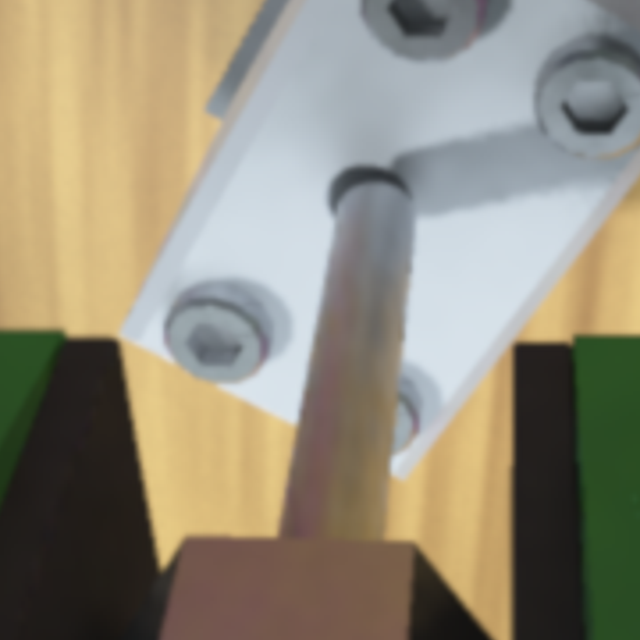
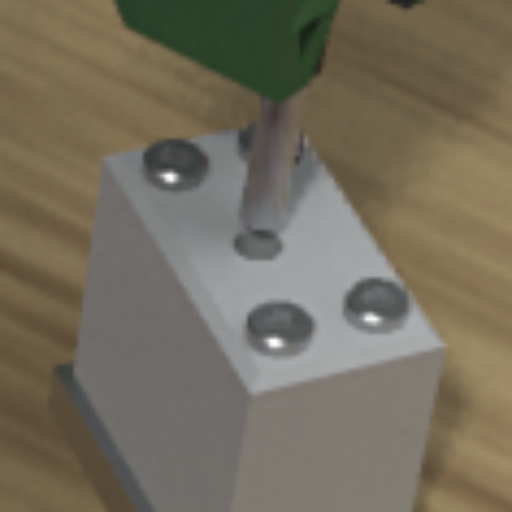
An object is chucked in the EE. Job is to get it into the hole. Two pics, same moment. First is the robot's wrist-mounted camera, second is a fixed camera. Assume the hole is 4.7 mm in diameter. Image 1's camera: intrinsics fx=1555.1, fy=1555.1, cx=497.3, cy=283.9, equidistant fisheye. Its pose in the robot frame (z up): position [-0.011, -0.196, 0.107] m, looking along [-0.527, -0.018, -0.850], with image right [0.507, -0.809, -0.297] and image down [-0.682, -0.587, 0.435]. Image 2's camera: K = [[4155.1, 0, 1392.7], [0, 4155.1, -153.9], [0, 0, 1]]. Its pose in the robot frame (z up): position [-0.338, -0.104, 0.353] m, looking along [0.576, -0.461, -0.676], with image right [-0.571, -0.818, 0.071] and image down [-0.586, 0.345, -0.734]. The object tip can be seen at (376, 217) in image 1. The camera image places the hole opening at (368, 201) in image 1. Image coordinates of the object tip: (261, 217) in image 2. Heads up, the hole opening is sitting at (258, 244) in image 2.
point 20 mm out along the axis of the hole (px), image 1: (300, 432)
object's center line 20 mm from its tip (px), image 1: (342, 455)
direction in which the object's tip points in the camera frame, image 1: [0.01, -0.55, 0.83]
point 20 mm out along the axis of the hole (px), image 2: (283, 92)
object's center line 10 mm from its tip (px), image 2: (276, 137)
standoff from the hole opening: 2.7 mm
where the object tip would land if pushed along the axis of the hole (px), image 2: (257, 237)
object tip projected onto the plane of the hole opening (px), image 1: (384, 192)
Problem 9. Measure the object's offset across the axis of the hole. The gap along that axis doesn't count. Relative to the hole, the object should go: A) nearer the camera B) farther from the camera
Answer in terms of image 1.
B
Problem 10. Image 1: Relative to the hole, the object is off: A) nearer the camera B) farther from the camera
A
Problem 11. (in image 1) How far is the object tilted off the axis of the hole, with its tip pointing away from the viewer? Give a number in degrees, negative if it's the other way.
2
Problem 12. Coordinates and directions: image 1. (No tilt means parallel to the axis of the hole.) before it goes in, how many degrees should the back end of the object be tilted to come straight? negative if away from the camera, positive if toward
-2°
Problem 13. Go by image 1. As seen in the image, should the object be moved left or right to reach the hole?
Left
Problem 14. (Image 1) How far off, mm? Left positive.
-0.7 mm
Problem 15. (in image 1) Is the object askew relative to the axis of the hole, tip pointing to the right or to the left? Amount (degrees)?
4° left
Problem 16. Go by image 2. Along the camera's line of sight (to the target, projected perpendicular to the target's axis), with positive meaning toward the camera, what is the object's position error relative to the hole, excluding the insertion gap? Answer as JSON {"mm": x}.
{"mm": -1.1}
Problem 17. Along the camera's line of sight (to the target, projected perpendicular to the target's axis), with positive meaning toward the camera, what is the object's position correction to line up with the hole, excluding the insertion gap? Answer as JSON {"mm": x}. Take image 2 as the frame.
{"mm": 1.1}
